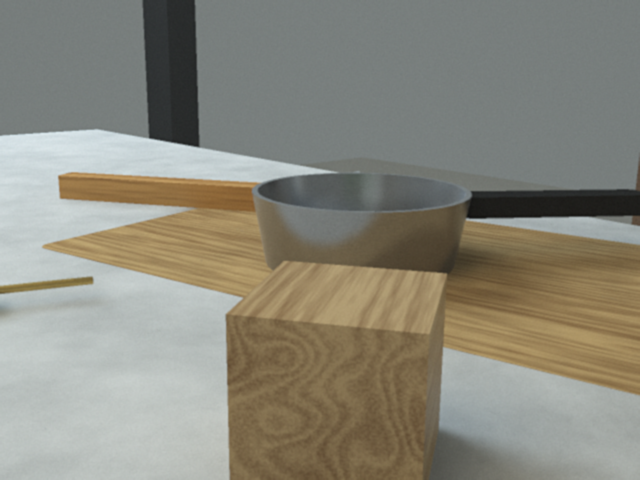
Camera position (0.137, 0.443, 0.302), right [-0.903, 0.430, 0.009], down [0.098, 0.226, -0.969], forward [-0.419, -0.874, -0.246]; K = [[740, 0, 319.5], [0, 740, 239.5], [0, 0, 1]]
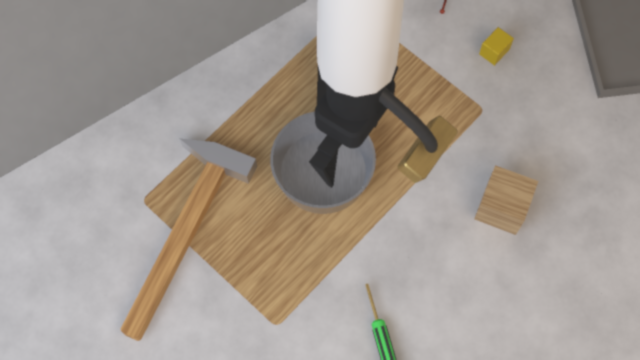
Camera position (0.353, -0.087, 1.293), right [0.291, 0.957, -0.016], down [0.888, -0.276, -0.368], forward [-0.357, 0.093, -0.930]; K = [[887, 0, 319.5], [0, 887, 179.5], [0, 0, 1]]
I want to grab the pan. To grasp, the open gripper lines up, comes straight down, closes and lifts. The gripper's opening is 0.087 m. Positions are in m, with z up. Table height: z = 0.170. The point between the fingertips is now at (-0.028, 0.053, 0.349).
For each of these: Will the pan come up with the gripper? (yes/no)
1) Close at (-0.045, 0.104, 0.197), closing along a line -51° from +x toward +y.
no
